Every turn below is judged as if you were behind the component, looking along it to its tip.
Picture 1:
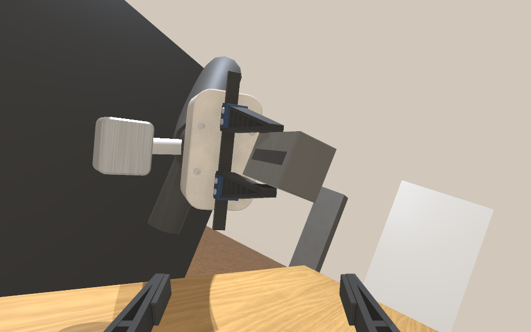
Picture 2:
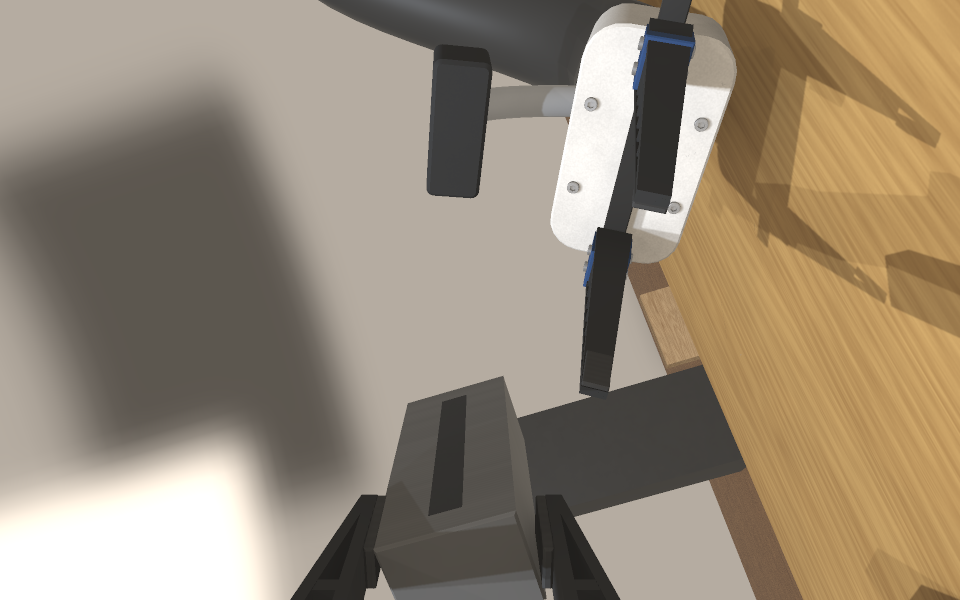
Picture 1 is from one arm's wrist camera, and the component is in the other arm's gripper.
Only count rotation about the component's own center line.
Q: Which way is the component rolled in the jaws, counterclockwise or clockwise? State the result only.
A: counterclockwise
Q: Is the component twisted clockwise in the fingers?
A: no
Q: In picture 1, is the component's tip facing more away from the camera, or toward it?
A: toward
